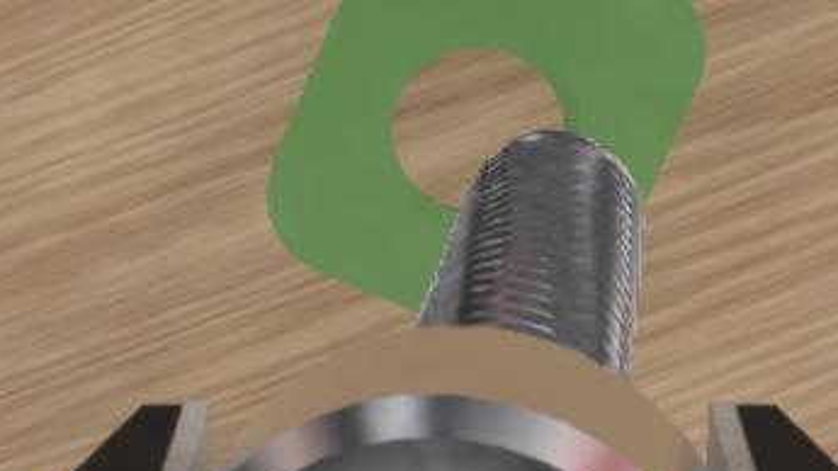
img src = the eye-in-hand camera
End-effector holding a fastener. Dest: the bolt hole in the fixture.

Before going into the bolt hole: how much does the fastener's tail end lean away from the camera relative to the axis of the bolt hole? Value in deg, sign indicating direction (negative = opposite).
-1
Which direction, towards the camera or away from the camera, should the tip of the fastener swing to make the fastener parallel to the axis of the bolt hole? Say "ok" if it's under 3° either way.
ok
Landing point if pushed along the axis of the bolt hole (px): (543, 133)
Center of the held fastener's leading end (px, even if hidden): (555, 214)
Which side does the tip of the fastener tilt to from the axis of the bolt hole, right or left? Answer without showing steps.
Right
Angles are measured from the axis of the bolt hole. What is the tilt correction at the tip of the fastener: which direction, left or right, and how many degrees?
Left, 7°
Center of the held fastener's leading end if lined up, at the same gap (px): (480, 216)
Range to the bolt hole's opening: 25.9 cm
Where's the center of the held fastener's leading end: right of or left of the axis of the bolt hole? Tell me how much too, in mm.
Right, 8.1 mm
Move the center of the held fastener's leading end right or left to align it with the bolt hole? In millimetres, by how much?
Left, 8.1 mm
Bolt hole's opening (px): (478, 134)
